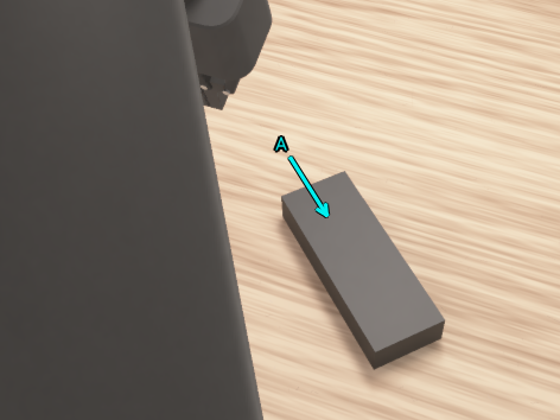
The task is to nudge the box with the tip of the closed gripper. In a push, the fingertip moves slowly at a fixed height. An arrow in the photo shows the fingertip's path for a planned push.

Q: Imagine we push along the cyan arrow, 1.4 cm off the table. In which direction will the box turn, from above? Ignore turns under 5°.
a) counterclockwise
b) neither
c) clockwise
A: b
